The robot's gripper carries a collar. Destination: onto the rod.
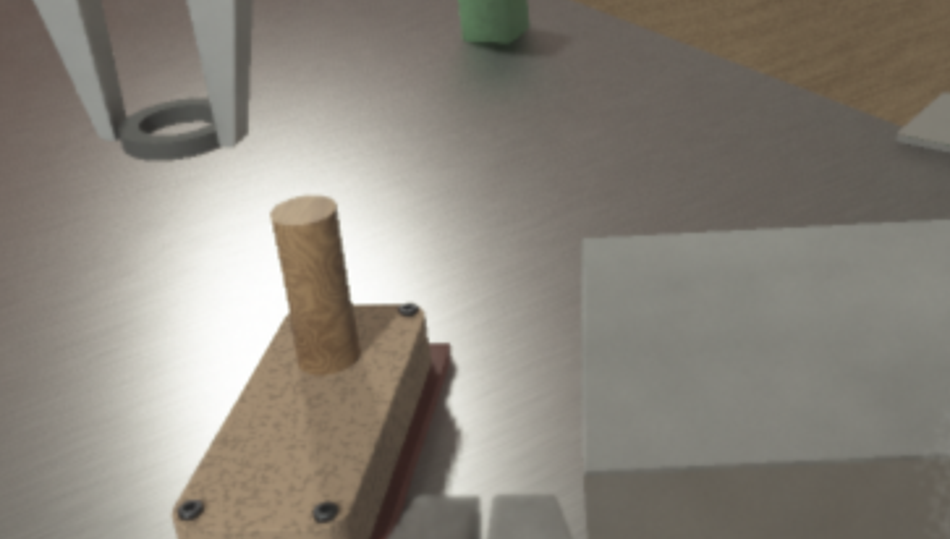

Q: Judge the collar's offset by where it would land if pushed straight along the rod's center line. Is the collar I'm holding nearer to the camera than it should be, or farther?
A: It's farther than it should be.

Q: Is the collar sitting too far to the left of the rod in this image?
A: Yes

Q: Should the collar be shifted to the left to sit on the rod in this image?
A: No
